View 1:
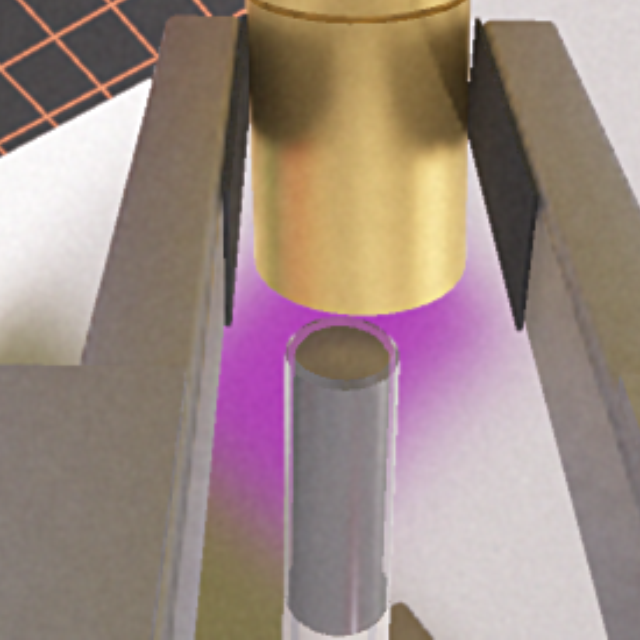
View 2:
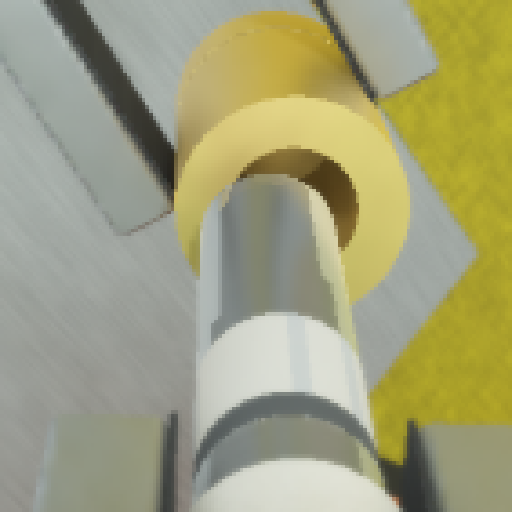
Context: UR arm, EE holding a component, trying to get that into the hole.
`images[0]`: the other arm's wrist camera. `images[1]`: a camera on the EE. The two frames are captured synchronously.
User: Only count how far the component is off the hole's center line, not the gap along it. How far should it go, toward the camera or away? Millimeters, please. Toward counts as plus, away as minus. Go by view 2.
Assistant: -1.8 mm
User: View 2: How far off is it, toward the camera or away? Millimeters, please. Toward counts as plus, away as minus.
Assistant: +1.8 mm
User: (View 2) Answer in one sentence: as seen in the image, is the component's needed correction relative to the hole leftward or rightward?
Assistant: Its needed correction is rightward.
